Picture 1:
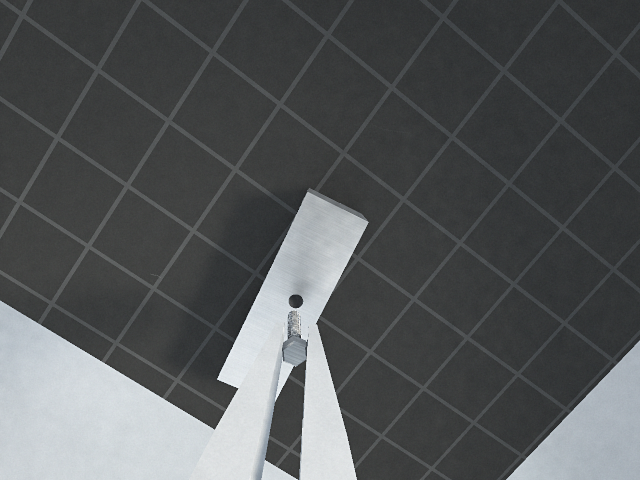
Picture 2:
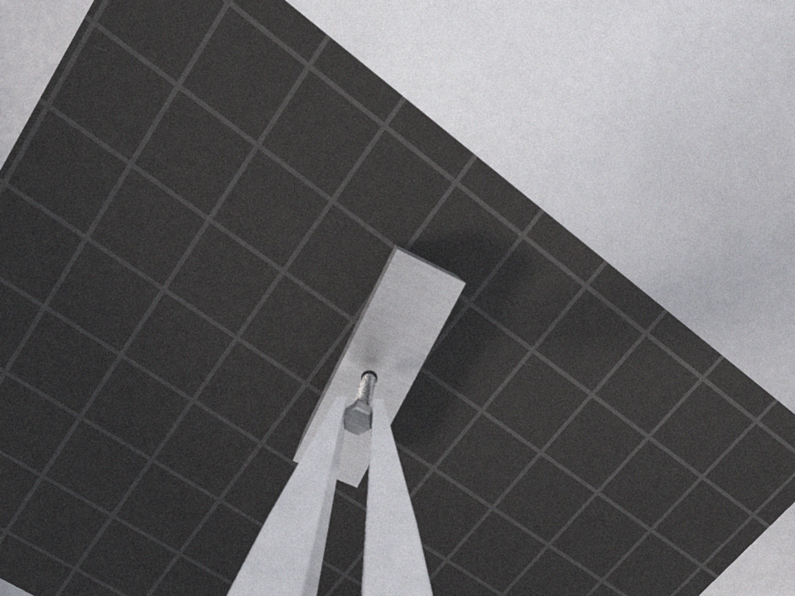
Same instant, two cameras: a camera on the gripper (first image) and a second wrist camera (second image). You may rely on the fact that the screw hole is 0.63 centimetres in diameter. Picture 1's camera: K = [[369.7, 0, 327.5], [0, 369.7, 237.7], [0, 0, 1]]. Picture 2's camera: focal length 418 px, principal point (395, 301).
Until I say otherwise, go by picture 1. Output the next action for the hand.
Swing the held bolt's tail end 4 degrees left, pivoting on its tip. Shift the held bolt 2.7 mm toward the camera. Then push it straight in.
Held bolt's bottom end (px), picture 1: (294, 315)
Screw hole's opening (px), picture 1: (295, 301)
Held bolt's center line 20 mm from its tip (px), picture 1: (294, 339)
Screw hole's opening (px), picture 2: (369, 378)
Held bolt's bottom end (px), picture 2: (369, 380)
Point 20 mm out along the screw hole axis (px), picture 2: (367, 401)
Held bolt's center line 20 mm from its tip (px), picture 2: (361, 405)
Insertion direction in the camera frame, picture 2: [-0.03, -0.20, 0.98]
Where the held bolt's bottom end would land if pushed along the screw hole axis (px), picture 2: (369, 371)
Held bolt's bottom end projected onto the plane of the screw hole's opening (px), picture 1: (295, 307)
